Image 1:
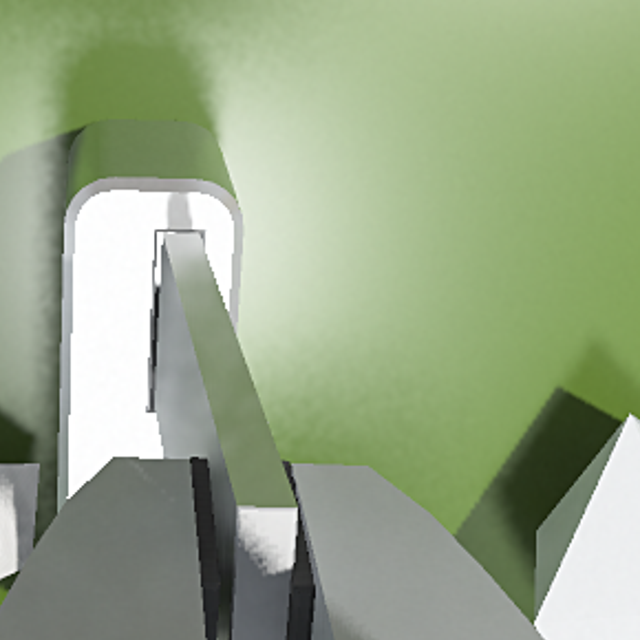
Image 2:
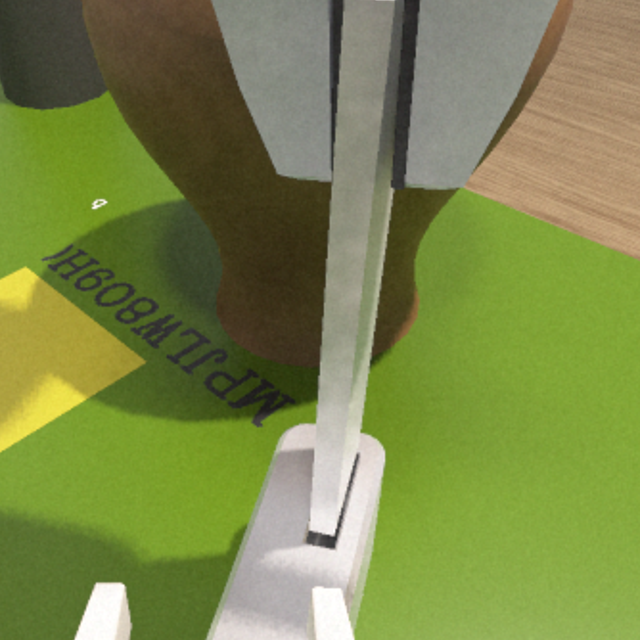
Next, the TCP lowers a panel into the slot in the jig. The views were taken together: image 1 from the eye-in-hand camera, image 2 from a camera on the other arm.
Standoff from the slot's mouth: 0.15 cm
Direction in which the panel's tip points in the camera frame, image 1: [-0.01, -0.34, 0.94]
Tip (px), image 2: (335, 486)
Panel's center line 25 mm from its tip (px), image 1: (192, 382)
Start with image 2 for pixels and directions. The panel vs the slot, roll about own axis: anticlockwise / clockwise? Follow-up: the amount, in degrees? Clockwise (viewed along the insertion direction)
0°
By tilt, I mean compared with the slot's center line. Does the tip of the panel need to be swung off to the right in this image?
Yes.
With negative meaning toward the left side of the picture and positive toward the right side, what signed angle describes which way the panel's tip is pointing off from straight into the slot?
-2°
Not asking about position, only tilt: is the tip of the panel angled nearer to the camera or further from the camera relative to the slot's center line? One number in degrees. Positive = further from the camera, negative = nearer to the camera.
-1
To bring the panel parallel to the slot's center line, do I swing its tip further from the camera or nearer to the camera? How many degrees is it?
1° further
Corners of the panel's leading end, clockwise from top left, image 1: (162, 231), (199, 232), (190, 406), (154, 405)
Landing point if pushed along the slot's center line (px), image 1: (175, 317)
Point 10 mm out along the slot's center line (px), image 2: (335, 464)
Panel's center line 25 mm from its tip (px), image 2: (344, 399)
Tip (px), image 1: (176, 320)
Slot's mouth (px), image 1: (175, 323)
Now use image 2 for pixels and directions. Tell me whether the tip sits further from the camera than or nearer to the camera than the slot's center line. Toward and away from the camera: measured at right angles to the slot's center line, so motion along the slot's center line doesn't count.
Further
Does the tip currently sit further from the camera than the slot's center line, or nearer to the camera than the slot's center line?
Further
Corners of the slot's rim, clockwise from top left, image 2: (333, 447), (359, 452), (334, 548), (305, 541)
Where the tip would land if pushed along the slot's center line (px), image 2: (334, 491)
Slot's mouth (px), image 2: (333, 494)
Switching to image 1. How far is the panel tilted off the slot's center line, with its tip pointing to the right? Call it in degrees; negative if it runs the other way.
-2
